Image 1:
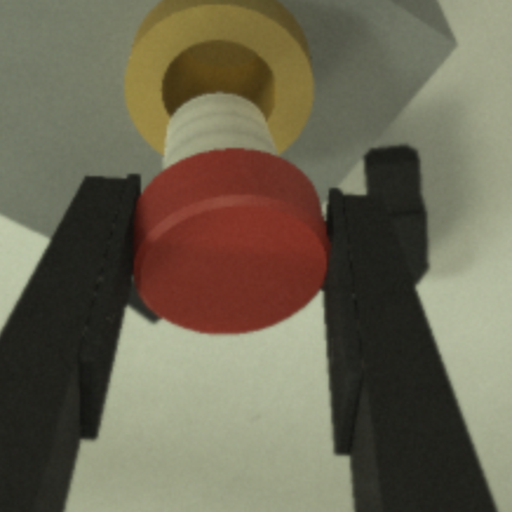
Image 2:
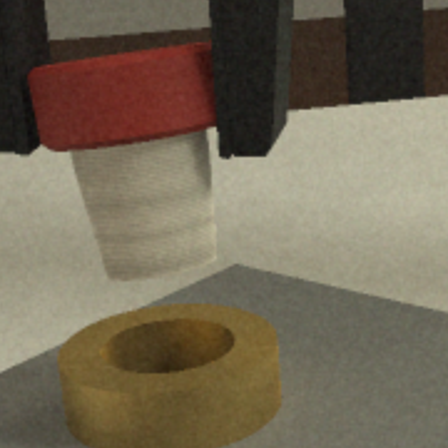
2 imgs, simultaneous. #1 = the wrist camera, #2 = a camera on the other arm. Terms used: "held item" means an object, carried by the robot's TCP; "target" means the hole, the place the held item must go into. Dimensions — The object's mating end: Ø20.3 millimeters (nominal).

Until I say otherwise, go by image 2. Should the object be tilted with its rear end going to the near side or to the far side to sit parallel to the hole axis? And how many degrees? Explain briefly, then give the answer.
If it were straight, the object would be seen about 70° from end-on
It's seen about 79° from end-on
Its rear end leans 79 - 70 = 9° to the far side, so its tip points to the near side
Final answer: near side, 9 deg
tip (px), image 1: (217, 134)
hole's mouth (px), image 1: (219, 92)
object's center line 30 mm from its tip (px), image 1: (233, 262)
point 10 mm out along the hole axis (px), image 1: (217, 120)
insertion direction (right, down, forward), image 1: [-0.02, -0.52, 0.85]
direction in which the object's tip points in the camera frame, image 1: [-0.12, -0.63, 0.77]
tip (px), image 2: (161, 266)
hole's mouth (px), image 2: (168, 344)
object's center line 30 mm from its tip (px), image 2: (126, 70)
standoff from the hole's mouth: 12.7 mm
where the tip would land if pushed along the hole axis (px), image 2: (169, 341)
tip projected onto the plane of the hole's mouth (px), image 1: (219, 98)
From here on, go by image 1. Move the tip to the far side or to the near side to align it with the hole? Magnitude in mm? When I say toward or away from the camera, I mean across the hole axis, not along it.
near side, 1.1 mm
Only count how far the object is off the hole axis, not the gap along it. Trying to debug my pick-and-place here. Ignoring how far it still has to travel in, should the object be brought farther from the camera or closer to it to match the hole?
Closer
